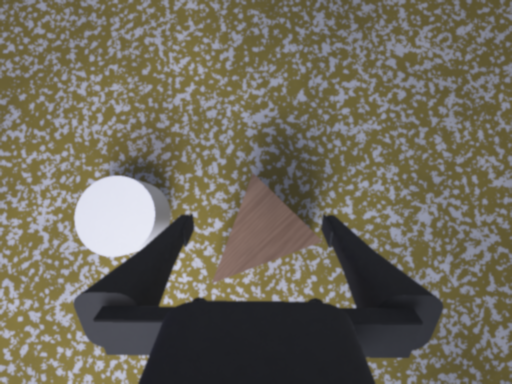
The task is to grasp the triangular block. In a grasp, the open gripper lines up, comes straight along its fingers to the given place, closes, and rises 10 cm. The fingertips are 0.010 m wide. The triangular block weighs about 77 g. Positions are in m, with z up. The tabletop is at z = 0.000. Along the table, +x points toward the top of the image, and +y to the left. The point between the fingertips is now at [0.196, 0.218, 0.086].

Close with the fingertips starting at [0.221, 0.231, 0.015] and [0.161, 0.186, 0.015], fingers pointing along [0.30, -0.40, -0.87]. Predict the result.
It's held firmly, and lifts cleanly.
